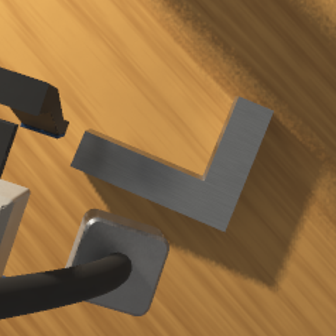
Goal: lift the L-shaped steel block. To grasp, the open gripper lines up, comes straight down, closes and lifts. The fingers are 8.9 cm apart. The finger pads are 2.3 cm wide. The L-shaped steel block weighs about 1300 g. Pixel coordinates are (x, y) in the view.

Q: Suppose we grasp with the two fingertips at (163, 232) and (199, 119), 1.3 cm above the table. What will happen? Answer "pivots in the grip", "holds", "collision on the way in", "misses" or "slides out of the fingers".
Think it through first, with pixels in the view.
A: Way in: clear.
The fingers overlap it by 1.9 cm from their tips.
Width at the pads: 2.8 cm
Once gripped, the pads press on it head-on.
Weight: about 1300 g
Center of mass: (184, 166), 1.6 cm horizontally from the middle of where it's gripped
The pads can hold that.
Answer: holds
